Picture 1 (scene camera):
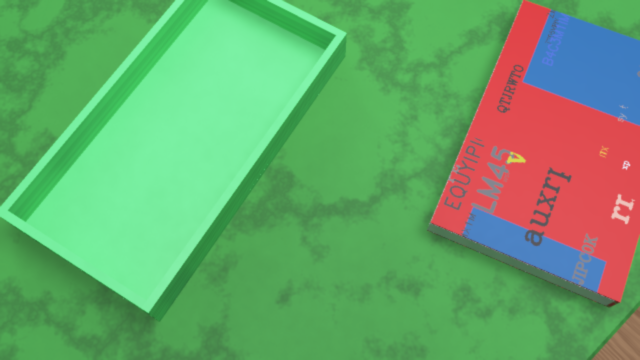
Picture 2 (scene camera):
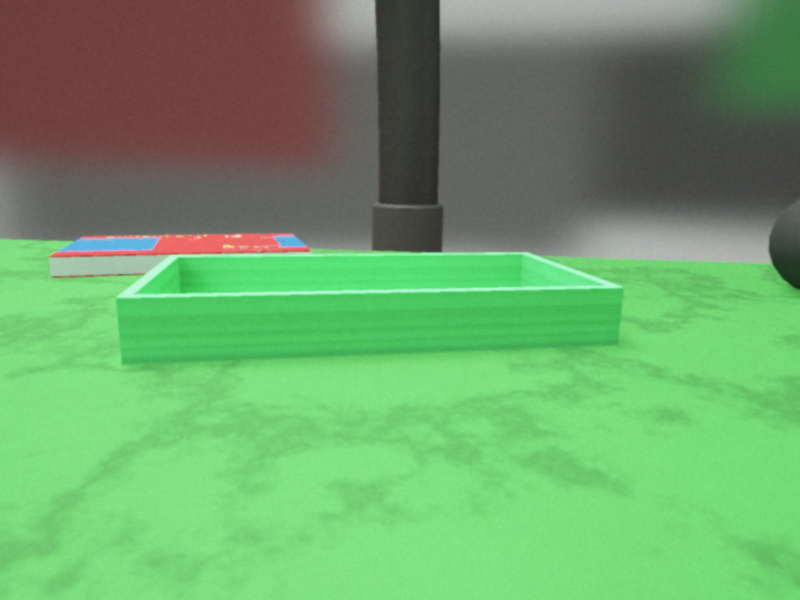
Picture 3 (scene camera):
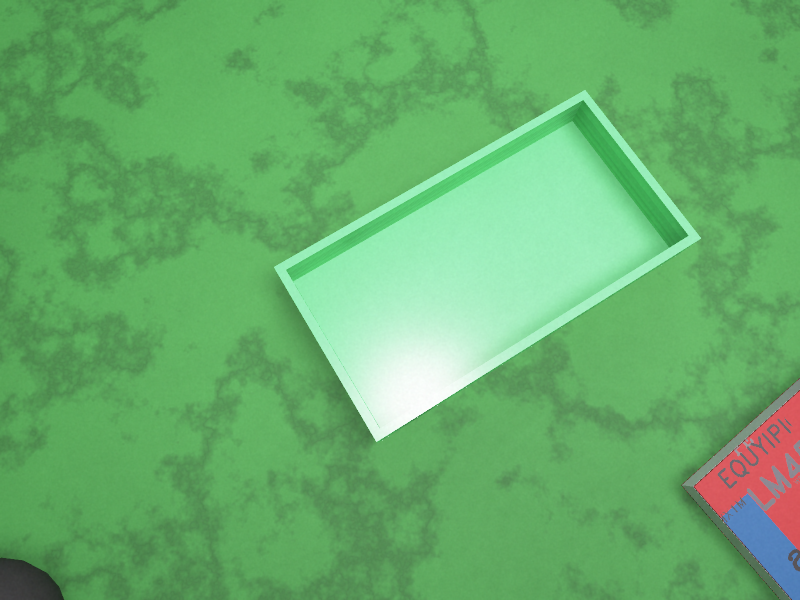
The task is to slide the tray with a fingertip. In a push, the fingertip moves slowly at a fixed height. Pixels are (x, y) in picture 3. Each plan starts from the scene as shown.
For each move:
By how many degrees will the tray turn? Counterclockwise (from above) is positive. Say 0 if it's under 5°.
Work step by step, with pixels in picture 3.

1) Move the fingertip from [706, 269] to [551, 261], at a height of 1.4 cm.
Center of mass: [484, 263]
The line of the push goes through the center of mass.
The fingertip meets that side 55° from head-on, so it slides along it, and the force ends up right of the center of mass.
That turns it counterclockwise.
Answer: 18

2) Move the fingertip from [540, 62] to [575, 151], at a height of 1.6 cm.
Center of mass: [484, 263]
Looking along the push, its line passes 5.8 cm left of the center of mass.
Pushing on the left turns it clockwise.
Answer: -17
